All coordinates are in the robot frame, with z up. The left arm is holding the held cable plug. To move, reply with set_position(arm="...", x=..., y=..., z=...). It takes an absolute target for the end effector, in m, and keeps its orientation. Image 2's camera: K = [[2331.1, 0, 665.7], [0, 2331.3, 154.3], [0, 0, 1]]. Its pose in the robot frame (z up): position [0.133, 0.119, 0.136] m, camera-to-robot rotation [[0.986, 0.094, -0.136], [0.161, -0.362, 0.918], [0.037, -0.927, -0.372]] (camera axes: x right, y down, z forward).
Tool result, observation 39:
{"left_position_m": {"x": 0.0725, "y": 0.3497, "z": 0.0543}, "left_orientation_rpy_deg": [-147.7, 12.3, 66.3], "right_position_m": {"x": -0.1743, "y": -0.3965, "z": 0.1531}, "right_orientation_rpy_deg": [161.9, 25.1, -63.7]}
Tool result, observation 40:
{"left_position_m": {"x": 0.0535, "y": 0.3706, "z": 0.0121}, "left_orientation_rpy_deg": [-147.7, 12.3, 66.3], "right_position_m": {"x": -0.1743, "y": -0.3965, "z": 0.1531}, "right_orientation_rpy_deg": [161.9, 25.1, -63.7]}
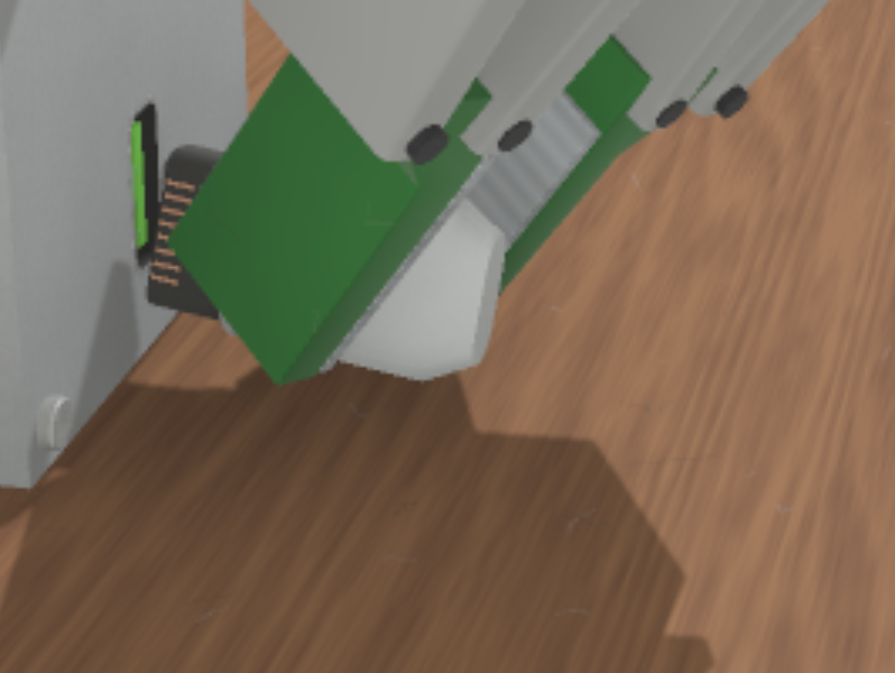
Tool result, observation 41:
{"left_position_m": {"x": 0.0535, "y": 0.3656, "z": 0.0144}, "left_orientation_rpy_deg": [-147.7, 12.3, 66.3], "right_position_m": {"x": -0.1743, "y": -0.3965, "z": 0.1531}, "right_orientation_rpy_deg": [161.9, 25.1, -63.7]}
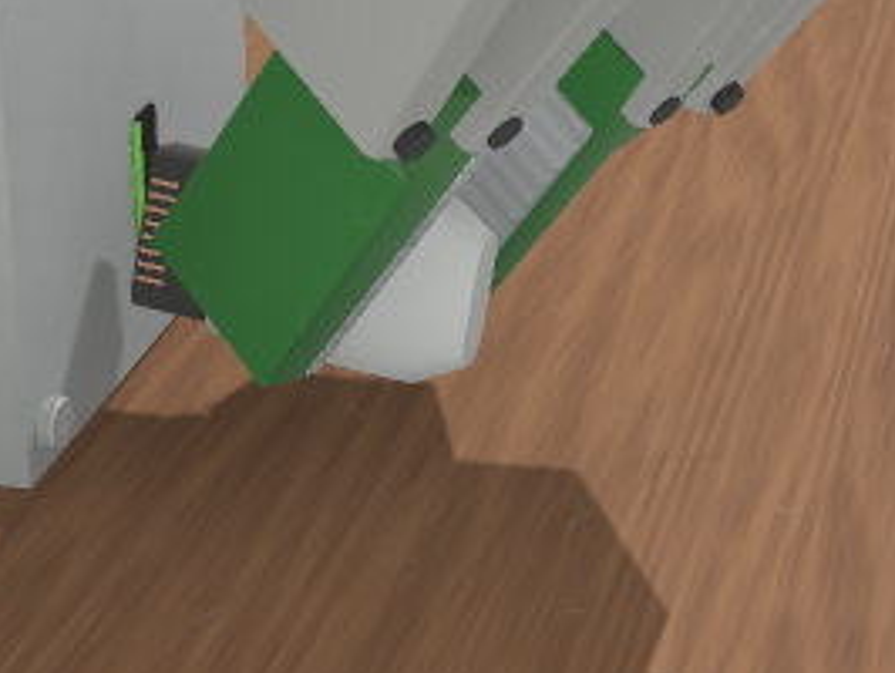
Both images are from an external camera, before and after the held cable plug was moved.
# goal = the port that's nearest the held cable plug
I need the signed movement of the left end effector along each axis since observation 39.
{"x": -0.0190, "y": 0.0159, "z": -0.0399}

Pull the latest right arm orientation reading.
[161.9, 25.1, -63.7]

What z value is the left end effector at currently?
0.0144
